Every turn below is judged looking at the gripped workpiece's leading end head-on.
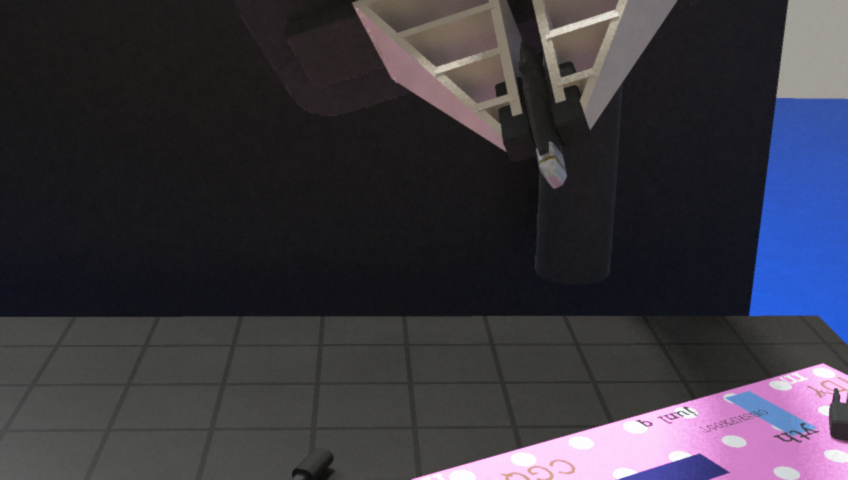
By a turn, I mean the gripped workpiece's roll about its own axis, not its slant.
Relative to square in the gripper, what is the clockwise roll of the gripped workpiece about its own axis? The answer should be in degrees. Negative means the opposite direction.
-12

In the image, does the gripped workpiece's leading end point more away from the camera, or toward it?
Toward
